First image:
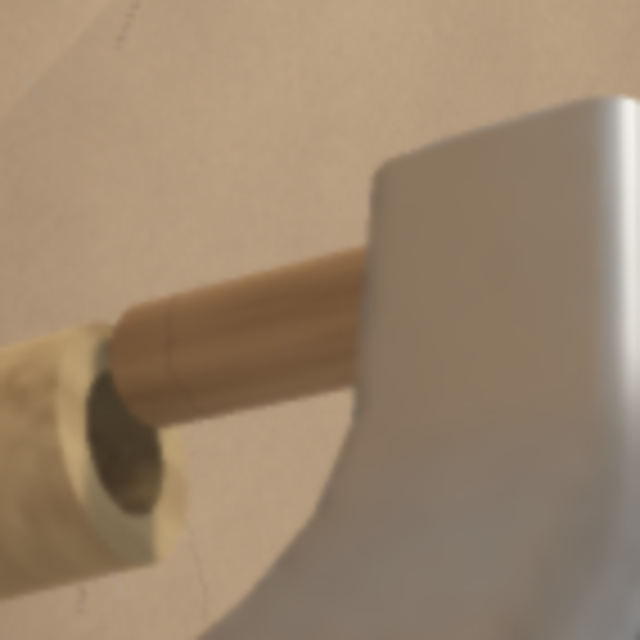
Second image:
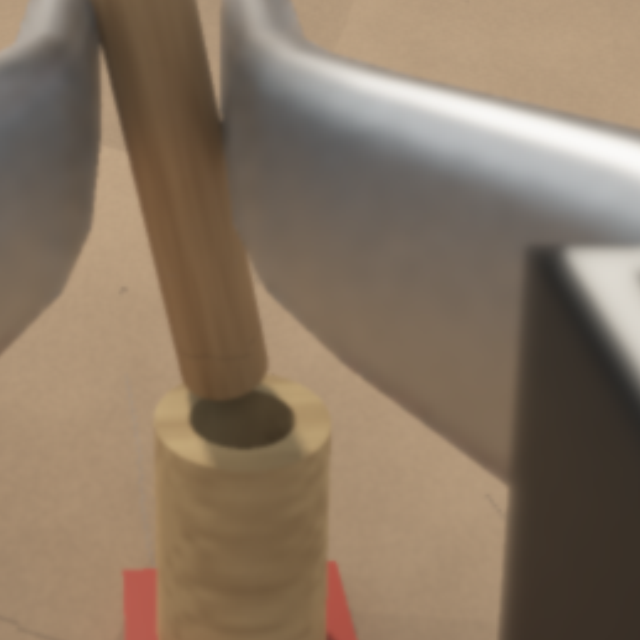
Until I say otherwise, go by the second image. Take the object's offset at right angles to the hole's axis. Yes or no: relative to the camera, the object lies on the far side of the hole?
Yes
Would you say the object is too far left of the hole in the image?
Yes
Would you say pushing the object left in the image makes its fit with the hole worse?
Yes
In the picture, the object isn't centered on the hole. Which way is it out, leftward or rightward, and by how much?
Leftward, 1.5 mm
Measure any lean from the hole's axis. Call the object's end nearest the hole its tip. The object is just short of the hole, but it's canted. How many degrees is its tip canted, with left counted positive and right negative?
-9°
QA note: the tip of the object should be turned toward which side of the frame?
Left
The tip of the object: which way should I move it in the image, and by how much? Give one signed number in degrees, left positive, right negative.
9°
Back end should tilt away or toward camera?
away
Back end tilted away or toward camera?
toward
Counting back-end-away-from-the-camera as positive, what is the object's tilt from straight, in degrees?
-12 degrees
